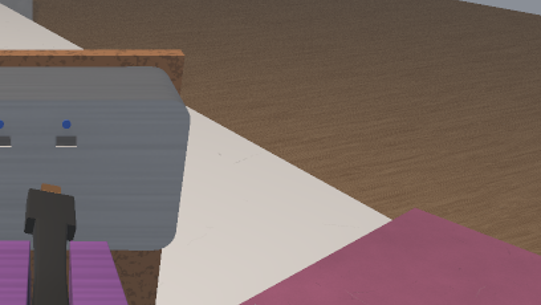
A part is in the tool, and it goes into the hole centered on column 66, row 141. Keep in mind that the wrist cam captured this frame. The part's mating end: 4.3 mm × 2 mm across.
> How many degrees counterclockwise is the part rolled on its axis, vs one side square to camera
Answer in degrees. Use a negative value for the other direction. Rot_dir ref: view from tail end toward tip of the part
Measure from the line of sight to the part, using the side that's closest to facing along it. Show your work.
Across its tip, its midline runs from (42, 186) to (58, 189)
Square to the camera, that would run from (41, 188) to (58, 188)
So it's rolled about 11° clockwise
Answer: -11
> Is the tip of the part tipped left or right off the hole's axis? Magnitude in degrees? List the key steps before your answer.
Tip at (50, 188)
30 mm back along its center line: (50, 261)
If it were straight, that would be at (50, 261)
The difference has a component of 0.0 px left
At about 5.43 px/mm, that's 0.0 / 5.43 = 0.0 mm
Its tail end leans asin(0.0 / 30) = 0° that way
Answer: 0°
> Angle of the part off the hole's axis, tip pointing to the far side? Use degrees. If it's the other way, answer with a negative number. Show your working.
Tip at (50, 188)
30 mm back along its center line: (50, 261)
If it were straight, that would be at (50, 261)
The difference has a component of 0.0 px to the near side
At about 4.52 px/mm, that's 0.0 / 4.52 = 0.0 mm
Its tail end leans asin(0.0 / 30) = 0° that way
Answer: 0
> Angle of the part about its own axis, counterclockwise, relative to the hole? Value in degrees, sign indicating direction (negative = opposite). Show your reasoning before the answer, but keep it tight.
Across its tip, its midline runs from (42, 186) to (58, 189)
Matched to the hole, that would run from (41, 188) to (58, 188)
So it's rolled about 11° clockwise
Answer: -11
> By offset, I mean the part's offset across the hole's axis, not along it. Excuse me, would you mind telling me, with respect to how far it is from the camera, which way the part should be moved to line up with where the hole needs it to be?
Nearer the camera
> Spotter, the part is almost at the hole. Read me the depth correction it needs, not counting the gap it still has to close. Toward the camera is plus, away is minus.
+8.4 mm
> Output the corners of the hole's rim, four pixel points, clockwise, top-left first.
(56, 136), (76, 136), (76, 145), (56, 145)
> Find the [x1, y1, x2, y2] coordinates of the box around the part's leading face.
[41, 183, 59, 193]
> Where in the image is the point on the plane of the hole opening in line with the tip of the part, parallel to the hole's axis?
(50, 174)
